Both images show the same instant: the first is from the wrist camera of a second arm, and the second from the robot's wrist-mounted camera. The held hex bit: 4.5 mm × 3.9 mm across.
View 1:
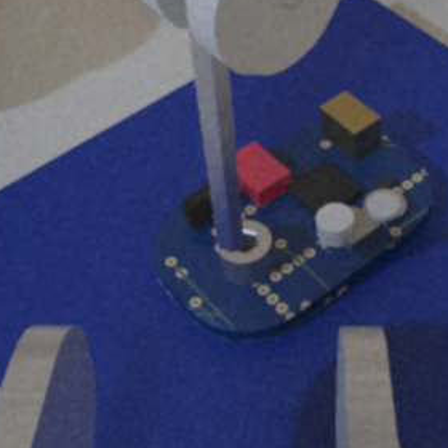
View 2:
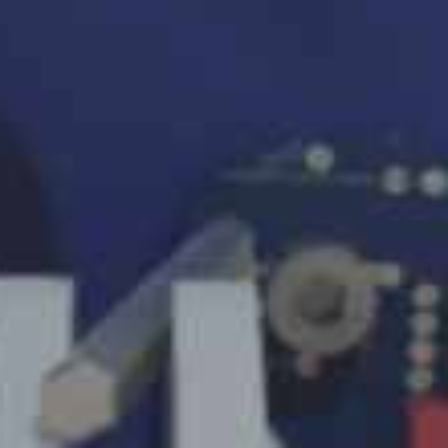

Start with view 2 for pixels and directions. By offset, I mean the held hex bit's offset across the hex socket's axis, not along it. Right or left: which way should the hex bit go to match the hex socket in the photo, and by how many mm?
Right, 8.7 mm
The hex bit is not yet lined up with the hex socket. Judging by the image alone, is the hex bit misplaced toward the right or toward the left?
Toward the left
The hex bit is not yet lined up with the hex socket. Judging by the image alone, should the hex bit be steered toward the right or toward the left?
Toward the right
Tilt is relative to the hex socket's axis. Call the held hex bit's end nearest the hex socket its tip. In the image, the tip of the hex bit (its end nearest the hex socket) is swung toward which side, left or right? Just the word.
right
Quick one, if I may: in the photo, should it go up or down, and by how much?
Down, 7.2 mm
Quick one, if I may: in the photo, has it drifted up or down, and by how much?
Up, 7.2 mm
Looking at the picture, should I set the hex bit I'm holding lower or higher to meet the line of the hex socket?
lower
